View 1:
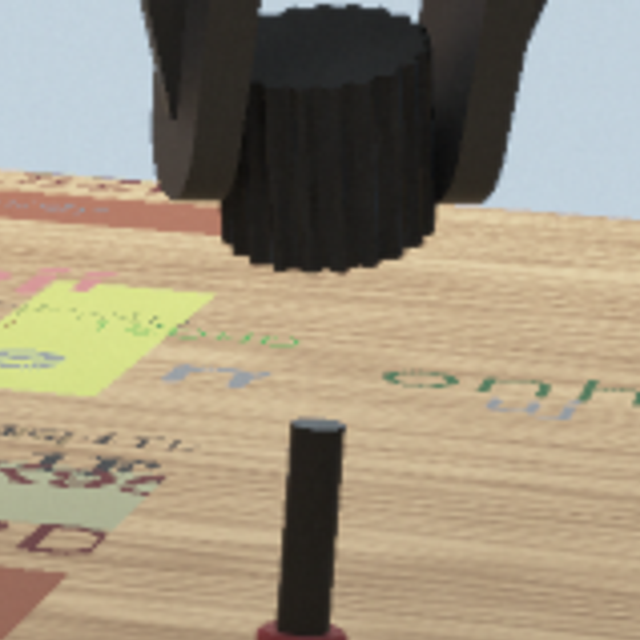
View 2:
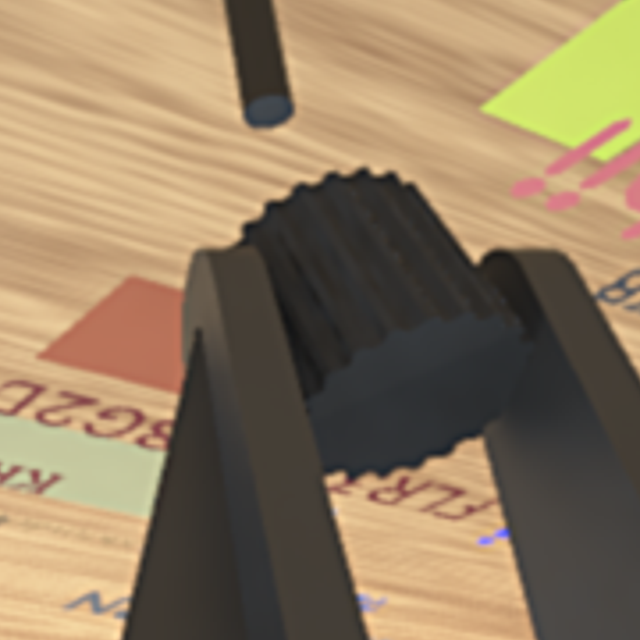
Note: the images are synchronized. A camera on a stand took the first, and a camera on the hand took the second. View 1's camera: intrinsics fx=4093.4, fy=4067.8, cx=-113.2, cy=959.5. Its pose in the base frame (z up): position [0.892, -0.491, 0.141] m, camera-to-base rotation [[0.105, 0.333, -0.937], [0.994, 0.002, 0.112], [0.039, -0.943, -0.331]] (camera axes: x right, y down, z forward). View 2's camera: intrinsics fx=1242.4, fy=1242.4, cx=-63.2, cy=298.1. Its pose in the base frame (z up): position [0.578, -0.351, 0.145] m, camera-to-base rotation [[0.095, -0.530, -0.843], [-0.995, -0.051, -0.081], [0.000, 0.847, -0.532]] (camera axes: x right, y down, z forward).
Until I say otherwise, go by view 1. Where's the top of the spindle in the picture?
(318, 423)

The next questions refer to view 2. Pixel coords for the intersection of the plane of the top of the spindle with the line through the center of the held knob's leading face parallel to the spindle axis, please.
(290, 92)

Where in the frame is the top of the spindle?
(268, 113)

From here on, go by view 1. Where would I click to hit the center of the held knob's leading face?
(328, 227)

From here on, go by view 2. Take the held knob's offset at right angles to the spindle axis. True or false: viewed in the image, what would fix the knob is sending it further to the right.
False

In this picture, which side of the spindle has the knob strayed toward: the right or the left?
It has strayed toward the right.

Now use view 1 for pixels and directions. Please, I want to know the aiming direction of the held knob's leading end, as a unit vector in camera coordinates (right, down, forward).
[0.11, 0.82, 0.57]

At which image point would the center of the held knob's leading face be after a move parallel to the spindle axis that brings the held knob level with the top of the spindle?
(313, 430)

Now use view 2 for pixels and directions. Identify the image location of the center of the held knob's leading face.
(322, 254)

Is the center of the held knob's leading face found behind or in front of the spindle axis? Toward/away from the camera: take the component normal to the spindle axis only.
in front

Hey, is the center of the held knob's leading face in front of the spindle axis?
yes

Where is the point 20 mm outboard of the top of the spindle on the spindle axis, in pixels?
(296, 263)

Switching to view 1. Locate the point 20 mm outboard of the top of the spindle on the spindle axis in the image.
(332, 233)

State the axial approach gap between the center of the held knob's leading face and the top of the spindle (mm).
21.2 mm

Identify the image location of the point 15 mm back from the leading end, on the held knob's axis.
(322, 90)

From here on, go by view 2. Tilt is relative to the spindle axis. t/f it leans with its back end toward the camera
true

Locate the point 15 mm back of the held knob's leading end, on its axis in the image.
(390, 363)

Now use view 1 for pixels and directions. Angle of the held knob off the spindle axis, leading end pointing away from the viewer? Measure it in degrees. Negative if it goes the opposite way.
16
